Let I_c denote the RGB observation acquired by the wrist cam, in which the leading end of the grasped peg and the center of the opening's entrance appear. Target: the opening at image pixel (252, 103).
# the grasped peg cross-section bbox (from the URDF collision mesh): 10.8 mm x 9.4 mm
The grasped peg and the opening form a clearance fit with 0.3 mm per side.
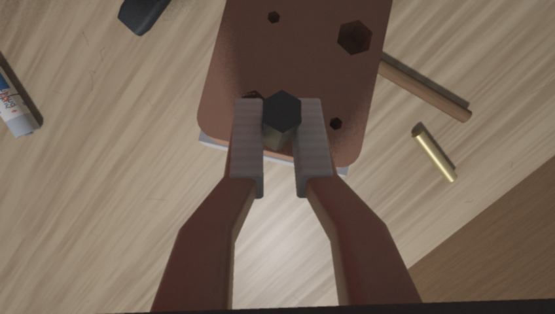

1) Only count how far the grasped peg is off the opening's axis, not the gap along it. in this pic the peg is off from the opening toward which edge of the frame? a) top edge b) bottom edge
b
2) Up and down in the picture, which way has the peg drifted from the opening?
Down
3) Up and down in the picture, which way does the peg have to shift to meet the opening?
Up
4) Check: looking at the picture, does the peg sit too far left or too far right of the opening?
Too far right
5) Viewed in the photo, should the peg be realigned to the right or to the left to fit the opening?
Left
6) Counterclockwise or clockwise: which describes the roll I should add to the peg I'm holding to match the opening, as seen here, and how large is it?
Clockwise, 14°.
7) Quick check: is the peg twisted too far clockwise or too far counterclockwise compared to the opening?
counterclockwise
